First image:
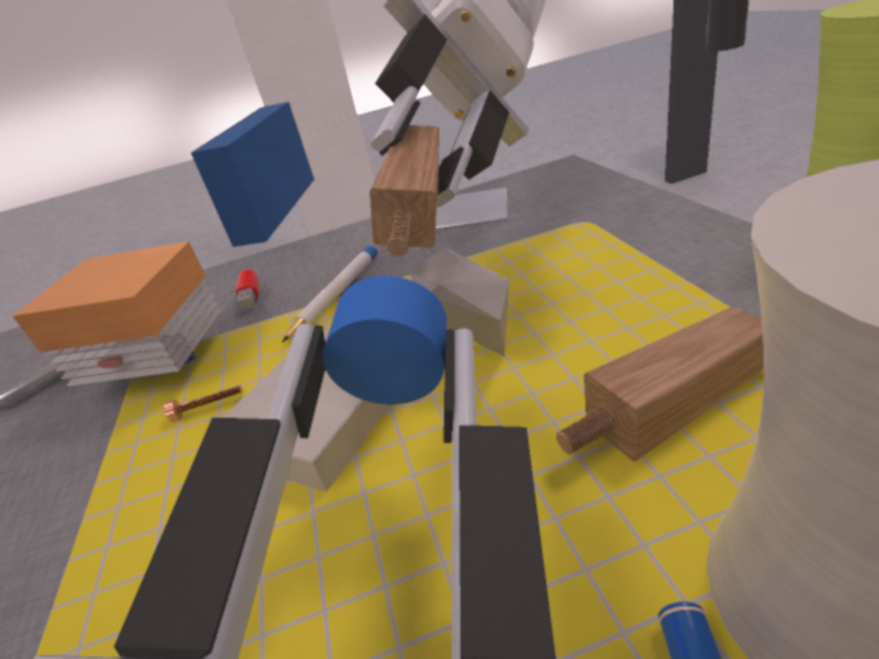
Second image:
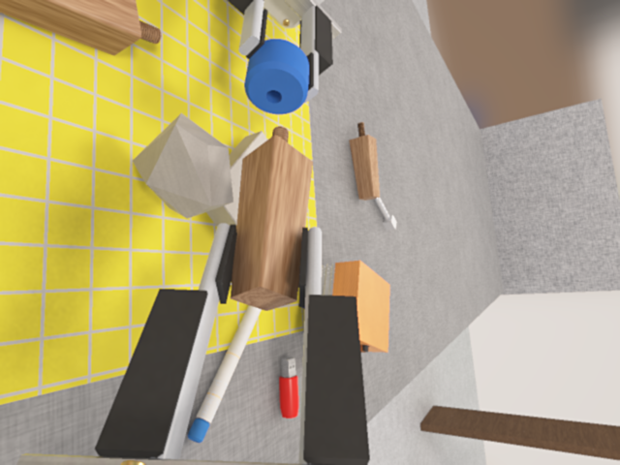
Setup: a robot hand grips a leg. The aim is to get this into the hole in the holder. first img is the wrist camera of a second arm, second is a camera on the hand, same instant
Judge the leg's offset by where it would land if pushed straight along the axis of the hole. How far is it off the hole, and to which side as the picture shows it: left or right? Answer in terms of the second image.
5.3 mm to the right
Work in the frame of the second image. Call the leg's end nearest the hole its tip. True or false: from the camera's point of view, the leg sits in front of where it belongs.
True
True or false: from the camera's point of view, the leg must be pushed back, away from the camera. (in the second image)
True
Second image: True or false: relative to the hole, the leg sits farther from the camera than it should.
False
